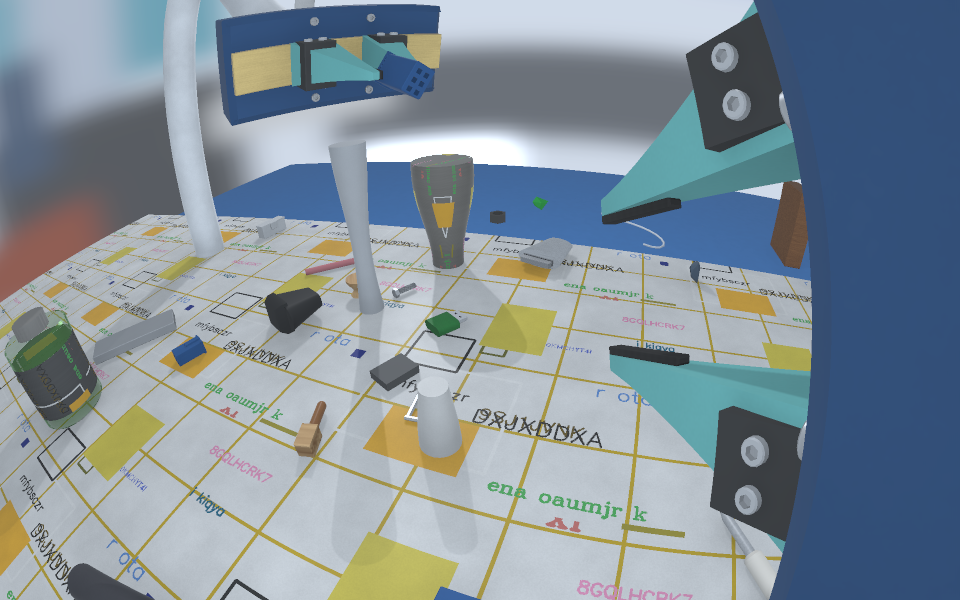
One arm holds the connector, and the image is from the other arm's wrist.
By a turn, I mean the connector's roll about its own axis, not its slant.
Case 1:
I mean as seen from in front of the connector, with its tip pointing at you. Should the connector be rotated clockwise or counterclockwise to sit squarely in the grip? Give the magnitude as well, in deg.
counterclockwise, 31°
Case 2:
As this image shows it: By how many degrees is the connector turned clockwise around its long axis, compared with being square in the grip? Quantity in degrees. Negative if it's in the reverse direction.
31
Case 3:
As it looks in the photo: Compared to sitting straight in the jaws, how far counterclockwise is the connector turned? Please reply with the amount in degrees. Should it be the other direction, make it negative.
-31
